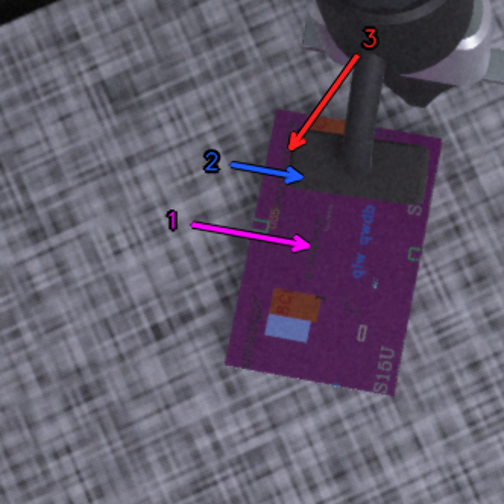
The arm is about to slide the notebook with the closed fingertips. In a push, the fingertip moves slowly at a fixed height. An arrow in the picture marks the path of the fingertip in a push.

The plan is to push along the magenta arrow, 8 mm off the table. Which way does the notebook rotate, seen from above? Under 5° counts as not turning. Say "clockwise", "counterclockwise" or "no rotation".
no rotation
